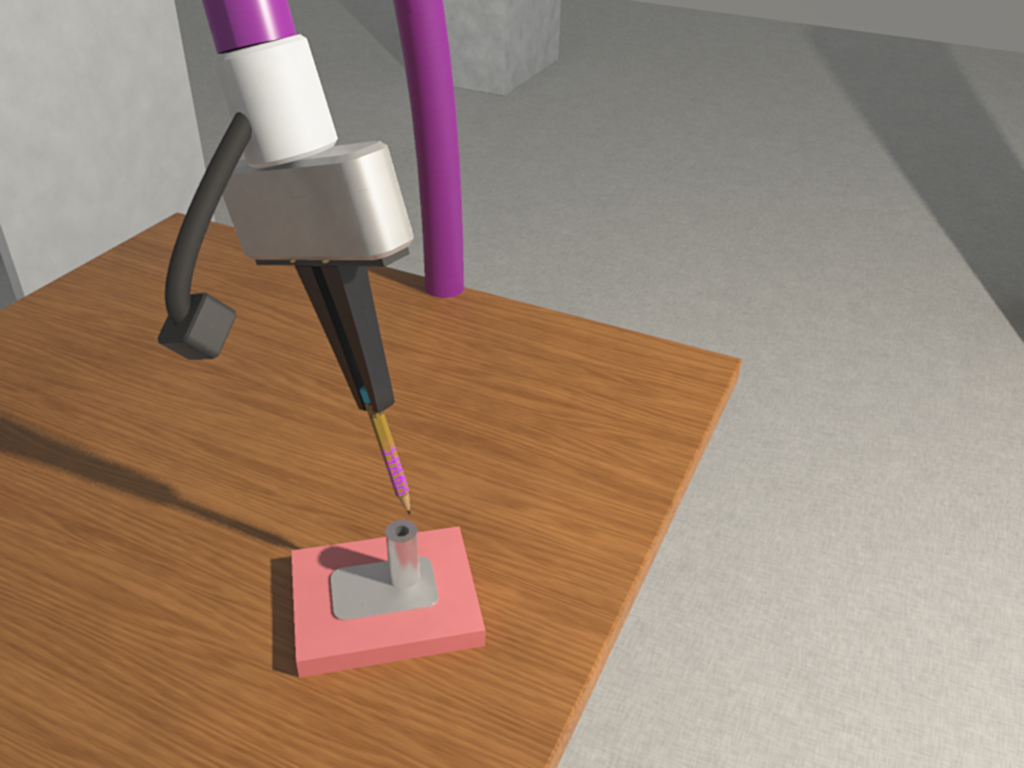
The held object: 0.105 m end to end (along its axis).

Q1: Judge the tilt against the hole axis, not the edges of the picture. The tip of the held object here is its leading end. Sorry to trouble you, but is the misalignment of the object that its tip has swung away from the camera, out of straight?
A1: No
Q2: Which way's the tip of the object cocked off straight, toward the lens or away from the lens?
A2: Toward
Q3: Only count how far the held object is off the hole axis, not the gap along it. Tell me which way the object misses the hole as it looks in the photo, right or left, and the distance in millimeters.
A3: Right, 6.7 millimeters
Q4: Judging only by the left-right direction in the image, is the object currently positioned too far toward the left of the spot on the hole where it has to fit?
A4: No
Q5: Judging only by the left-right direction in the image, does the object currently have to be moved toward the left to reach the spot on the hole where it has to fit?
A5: Yes
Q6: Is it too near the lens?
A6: No
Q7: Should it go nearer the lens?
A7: Yes
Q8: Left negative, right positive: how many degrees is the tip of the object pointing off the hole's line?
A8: 13°
